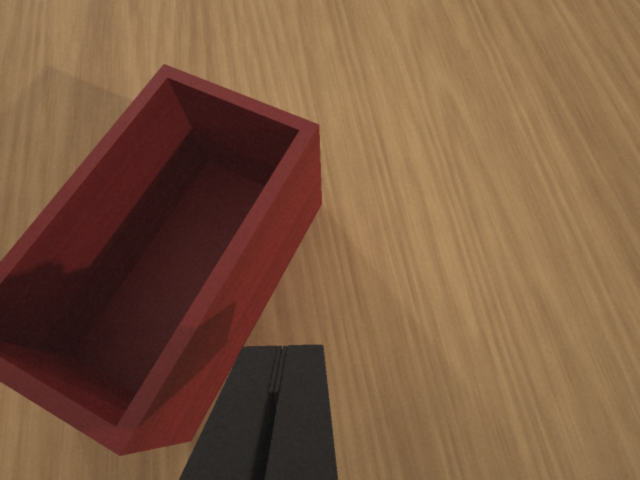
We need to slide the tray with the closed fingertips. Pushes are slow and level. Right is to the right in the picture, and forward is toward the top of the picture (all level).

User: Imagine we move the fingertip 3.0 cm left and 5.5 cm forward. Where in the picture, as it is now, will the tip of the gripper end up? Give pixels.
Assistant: [183, 170]

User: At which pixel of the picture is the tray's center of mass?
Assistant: [181, 259]

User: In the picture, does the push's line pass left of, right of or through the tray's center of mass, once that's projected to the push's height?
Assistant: Right of it

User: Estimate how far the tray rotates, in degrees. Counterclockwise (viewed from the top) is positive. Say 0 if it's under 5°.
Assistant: 26

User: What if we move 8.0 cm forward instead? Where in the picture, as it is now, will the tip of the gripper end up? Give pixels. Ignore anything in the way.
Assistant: [292, 97]
